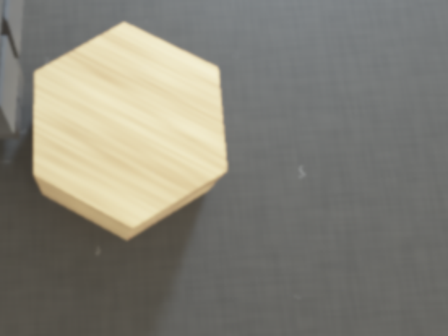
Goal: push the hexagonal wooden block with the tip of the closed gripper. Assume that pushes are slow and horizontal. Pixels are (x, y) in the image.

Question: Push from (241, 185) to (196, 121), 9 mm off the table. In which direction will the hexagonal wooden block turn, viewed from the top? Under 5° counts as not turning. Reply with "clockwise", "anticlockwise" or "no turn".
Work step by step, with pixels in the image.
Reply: In the image, it goes mostly up.
The center of mass is at (125, 134). Projected to the push's height, it's at (124, 139).
The push's line passes right of the center of mass.
Pushing up, right of the center of mass, turns it counterclockwise.
Answer: anticlockwise
